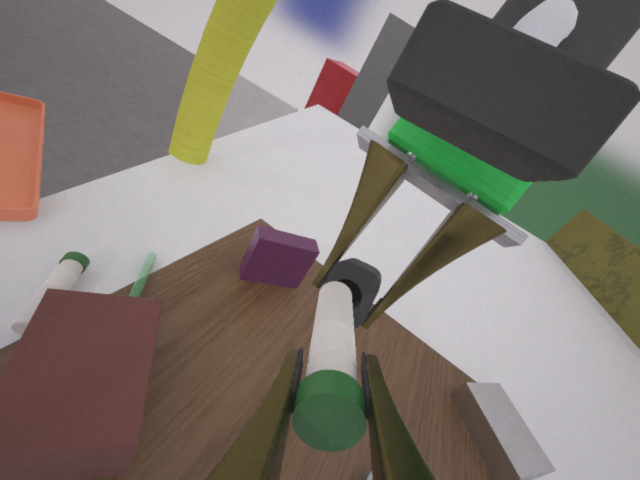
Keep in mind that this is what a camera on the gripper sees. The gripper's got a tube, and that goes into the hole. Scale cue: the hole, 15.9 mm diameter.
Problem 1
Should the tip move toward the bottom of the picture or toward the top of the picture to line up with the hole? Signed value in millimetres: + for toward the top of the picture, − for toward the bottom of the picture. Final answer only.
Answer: -1.9
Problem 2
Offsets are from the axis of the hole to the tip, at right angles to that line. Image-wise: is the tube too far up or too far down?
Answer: Too far up
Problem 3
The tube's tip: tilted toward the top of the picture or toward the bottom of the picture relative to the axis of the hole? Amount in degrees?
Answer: 18° up
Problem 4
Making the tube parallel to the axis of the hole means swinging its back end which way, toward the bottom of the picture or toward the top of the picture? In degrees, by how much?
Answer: 18° up
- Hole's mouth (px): (345, 295)
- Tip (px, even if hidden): (335, 295)
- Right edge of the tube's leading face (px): (350, 295)
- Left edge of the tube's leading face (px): (320, 296)
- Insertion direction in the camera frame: [0.22, 0.03, 0.97]
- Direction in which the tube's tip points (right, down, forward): [0.07, -0.28, 0.96]
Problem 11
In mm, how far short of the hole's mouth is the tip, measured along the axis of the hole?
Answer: Can't tell exactly from nearly end-on: probably 7 to 23 mm. A side view would settle it.
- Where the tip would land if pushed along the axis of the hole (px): (340, 291)
